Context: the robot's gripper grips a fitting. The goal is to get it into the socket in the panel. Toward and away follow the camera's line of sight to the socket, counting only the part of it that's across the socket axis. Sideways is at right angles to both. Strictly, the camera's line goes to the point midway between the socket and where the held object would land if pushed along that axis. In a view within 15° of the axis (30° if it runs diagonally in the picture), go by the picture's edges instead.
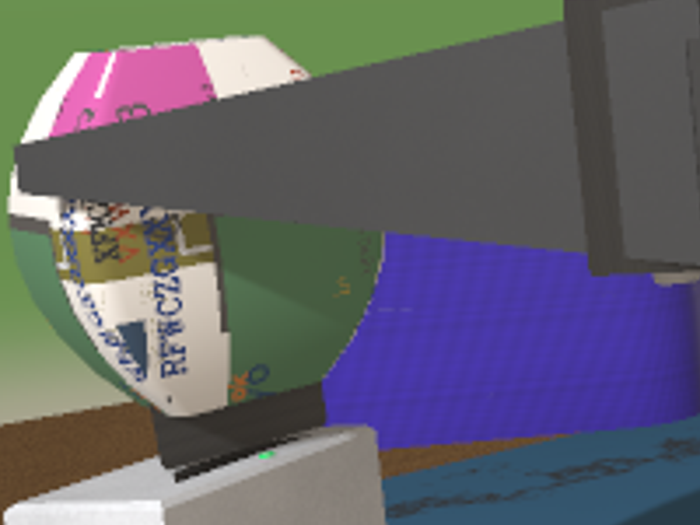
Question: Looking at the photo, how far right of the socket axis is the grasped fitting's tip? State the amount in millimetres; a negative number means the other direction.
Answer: 1.6
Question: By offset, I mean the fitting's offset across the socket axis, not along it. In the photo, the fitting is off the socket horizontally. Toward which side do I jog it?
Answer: The left side
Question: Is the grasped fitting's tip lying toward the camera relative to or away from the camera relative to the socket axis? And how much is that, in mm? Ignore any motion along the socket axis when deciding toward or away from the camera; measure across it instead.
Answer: Can't tell exactly from this view: probably between 4.0 mm toward and 8.0 mm away. I'd look again from closer, or from another side.
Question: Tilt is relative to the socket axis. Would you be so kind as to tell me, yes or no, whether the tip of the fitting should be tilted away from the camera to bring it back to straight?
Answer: No
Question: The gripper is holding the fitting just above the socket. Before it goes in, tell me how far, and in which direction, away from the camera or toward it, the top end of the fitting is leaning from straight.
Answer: 4 degrees, toward the camera
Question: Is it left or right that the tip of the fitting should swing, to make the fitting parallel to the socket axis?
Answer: Left
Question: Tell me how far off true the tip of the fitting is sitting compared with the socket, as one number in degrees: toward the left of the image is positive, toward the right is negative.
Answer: -3°
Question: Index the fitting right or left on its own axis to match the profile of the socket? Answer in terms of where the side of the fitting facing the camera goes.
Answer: Right
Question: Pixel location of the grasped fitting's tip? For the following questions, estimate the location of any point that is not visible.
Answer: (243, 445)
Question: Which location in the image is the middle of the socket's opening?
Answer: (232, 457)
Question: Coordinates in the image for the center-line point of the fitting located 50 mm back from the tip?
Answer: (183, 113)
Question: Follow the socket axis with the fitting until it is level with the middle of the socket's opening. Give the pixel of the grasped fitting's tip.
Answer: (244, 452)
